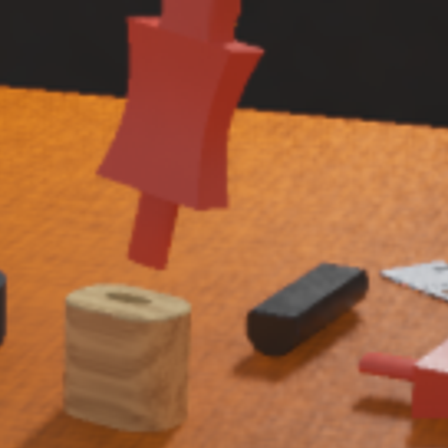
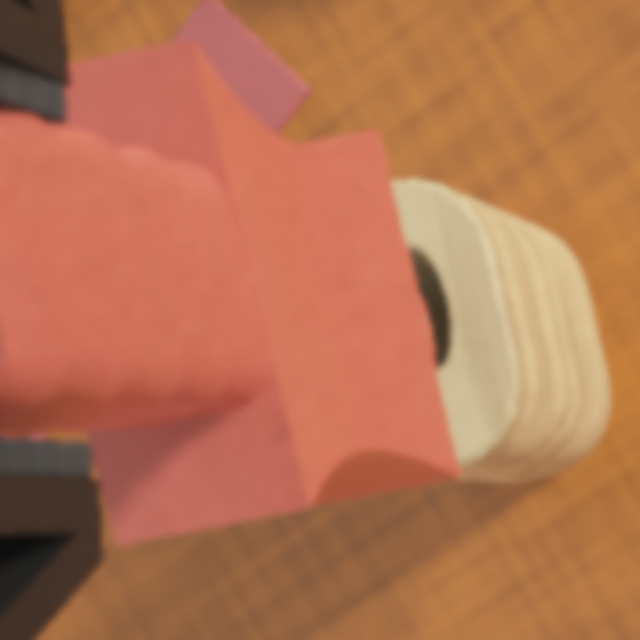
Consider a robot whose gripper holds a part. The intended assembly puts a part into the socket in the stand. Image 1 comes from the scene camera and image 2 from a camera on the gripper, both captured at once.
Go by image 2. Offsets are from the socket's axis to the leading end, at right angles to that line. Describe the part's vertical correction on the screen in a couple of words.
Move it up
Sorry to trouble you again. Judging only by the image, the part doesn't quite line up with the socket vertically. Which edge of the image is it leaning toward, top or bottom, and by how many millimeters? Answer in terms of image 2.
Bottom, 1.9 mm
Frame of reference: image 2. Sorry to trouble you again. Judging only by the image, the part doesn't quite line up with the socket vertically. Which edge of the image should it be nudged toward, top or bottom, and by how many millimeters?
Top, 1.9 mm
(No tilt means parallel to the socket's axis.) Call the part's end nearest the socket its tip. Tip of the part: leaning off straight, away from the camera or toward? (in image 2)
Away
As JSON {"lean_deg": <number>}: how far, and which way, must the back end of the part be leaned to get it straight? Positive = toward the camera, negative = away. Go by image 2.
{"lean_deg": -11}
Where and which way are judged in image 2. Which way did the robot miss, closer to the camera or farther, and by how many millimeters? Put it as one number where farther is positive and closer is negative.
-3.2 mm
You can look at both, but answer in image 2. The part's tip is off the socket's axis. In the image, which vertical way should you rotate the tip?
Down
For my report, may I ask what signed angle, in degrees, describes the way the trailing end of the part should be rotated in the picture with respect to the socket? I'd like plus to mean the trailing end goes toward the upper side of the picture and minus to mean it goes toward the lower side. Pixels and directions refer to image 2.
+2°
